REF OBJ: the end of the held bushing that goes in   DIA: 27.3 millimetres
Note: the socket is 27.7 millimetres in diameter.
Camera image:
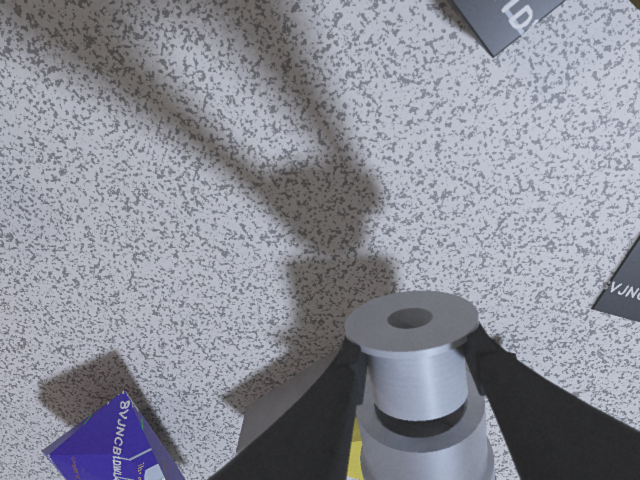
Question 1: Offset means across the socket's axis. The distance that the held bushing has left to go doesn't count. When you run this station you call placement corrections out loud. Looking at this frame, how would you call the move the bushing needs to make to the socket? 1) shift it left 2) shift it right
1

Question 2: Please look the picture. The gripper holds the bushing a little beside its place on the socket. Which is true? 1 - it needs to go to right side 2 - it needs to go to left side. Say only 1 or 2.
2

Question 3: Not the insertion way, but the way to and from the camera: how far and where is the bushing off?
6 mm too close to the camera

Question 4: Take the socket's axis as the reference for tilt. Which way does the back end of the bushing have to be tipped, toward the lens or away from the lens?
Toward the lens

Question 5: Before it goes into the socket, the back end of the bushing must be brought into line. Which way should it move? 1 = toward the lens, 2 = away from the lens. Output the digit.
1

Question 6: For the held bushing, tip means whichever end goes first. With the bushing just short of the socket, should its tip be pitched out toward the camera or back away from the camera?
Back away from the camera
